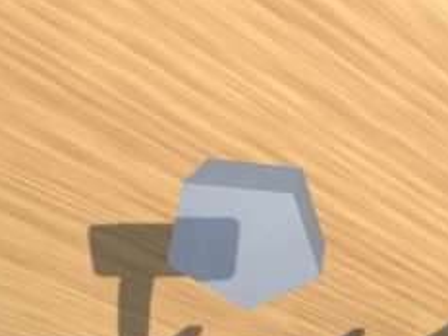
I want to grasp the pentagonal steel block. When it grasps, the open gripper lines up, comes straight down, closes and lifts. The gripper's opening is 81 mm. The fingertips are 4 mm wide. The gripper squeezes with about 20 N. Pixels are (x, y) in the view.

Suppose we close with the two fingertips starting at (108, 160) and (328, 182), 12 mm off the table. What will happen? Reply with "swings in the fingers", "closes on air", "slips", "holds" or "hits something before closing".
slips
